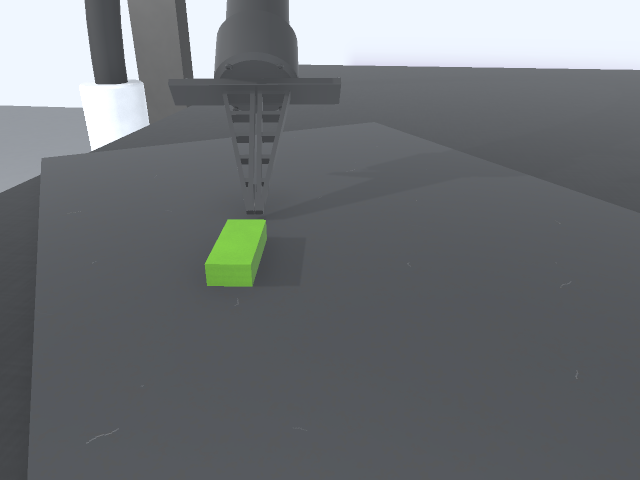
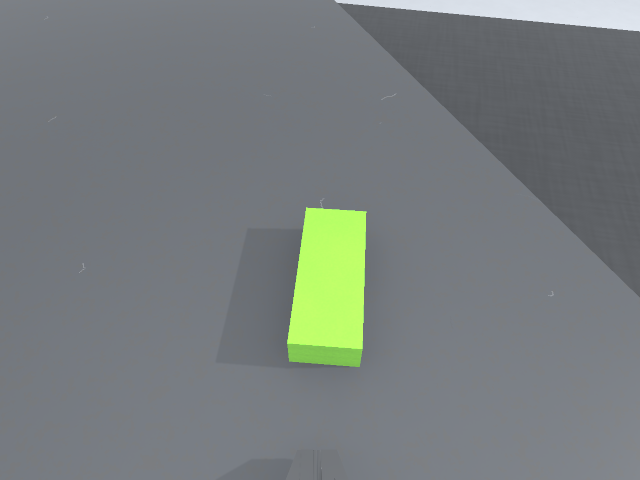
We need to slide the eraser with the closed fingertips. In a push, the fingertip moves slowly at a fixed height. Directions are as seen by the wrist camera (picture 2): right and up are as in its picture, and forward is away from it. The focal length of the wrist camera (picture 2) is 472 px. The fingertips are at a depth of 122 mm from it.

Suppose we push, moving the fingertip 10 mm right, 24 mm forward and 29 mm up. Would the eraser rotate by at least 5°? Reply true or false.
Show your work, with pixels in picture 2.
The push goes from [317, 457] to [350, 329].
In picture 2, it goes mostly up.
The center of mass is at [330, 280].
The push's line passes right of the center of mass.
Pushing up, right of the center of mass, turns it counterclockwise.
Answer: true
